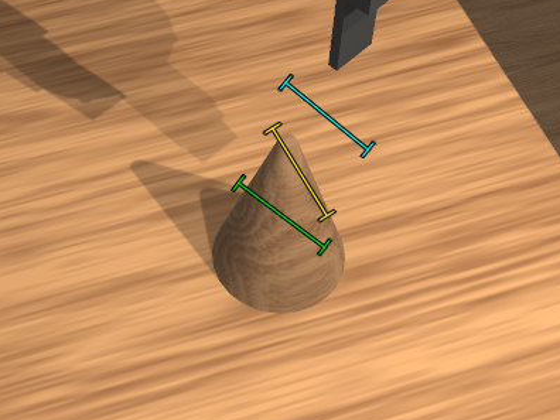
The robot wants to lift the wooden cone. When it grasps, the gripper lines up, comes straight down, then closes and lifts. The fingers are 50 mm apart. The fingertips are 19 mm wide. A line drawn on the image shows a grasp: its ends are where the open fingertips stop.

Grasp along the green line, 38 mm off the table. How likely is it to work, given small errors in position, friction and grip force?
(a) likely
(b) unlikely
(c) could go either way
a
